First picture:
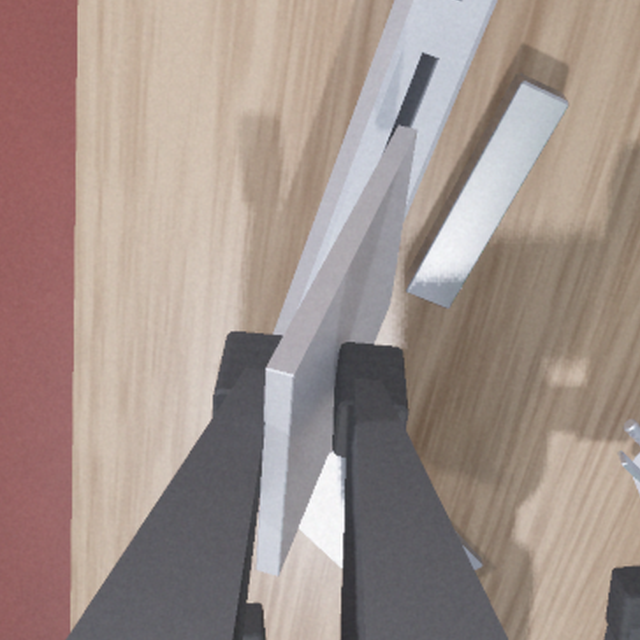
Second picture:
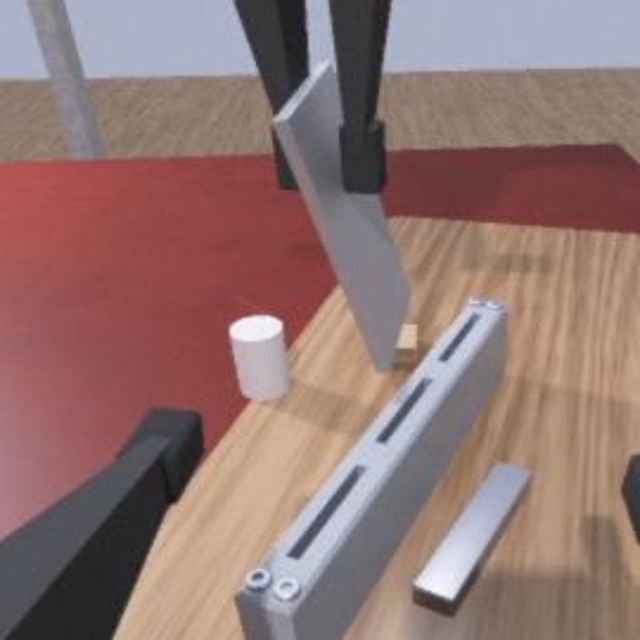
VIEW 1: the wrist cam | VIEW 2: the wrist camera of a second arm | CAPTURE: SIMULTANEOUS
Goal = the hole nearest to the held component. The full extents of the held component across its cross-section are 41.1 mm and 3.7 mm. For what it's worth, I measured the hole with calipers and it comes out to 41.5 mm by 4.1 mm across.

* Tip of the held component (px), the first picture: [394, 220]
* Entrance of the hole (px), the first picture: [396, 141]
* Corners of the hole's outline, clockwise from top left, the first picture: [422, 52], [439, 58], [373, 221], [357, 216]
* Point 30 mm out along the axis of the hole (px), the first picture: [402, 193]
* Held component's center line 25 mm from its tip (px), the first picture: [363, 288]
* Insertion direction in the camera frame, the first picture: [0.00, -0.53, 0.85]
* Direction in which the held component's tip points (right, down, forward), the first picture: [0.26, -0.58, 0.77]
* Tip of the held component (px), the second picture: [396, 332]
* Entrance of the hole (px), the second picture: [406, 408]
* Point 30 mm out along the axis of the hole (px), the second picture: [402, 331]
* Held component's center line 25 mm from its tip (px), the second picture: [369, 262]
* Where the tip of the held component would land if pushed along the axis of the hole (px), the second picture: [400, 416]
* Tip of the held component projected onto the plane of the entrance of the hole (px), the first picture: [389, 161]

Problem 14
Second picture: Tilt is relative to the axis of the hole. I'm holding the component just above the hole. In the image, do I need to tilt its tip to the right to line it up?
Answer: No

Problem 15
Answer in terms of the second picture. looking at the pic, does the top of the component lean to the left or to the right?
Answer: left

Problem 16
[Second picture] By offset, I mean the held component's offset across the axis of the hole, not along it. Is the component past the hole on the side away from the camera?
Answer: No

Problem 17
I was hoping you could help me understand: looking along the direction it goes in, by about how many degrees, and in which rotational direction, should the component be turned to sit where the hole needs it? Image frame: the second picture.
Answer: 13° clockwise

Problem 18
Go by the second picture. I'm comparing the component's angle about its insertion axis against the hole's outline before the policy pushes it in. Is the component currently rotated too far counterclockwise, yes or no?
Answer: Yes.

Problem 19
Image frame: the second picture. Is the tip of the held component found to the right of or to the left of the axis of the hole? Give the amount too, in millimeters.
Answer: 2.1 mm left

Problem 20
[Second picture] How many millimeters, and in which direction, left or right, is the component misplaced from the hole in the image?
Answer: 2.1 mm, left

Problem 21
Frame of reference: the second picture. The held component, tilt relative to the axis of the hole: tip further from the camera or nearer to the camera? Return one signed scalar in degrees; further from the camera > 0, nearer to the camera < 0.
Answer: 4

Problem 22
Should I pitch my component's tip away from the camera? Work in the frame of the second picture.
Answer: No.
